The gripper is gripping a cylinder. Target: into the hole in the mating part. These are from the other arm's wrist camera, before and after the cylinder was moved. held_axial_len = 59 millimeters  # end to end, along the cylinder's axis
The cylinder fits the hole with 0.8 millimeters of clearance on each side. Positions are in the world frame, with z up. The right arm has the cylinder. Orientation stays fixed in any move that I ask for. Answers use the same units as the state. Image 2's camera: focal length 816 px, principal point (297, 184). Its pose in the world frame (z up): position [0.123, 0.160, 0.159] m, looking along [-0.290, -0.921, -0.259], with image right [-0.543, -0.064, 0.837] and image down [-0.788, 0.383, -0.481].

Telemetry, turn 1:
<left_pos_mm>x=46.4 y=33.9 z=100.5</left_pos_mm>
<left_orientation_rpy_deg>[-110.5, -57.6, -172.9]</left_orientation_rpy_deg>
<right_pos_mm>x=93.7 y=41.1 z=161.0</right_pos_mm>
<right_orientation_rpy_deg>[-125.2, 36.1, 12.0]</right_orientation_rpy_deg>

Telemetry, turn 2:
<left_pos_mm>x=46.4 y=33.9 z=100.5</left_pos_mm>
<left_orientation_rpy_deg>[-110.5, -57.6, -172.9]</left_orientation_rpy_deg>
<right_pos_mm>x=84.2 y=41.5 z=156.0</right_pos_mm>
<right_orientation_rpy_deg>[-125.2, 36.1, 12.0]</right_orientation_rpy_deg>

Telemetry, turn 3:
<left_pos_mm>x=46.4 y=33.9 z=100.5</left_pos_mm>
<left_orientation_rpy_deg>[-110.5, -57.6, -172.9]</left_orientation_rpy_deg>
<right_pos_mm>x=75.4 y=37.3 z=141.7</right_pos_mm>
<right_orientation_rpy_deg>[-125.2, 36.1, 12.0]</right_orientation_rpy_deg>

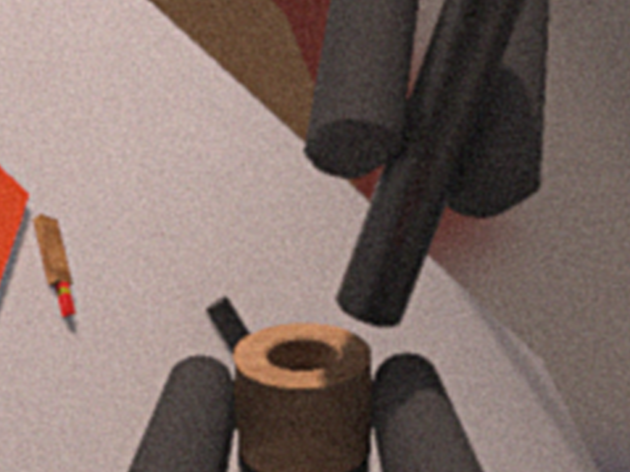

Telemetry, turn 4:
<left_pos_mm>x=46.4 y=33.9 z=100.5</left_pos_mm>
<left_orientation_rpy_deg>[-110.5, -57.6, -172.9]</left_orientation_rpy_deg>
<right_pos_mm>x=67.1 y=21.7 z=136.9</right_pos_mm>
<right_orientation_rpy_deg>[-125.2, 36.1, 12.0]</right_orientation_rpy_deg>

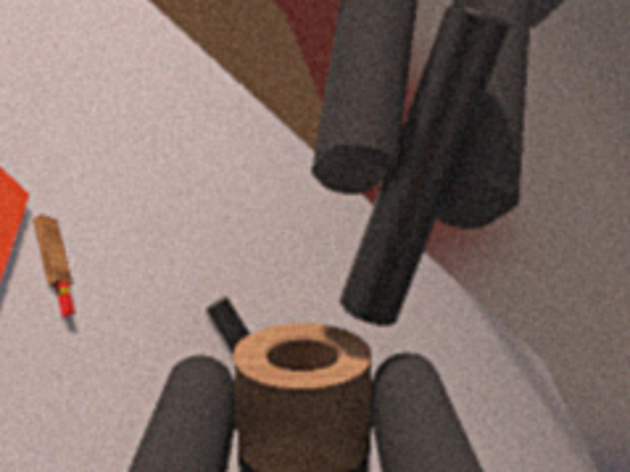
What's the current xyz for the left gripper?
x=46.4 y=33.9 z=100.5
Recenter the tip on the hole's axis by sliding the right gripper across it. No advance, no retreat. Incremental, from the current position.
x=7.0 y=7.8 z=-9.4
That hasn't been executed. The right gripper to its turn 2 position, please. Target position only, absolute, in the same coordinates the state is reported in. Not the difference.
x=84.2 y=41.5 z=156.0
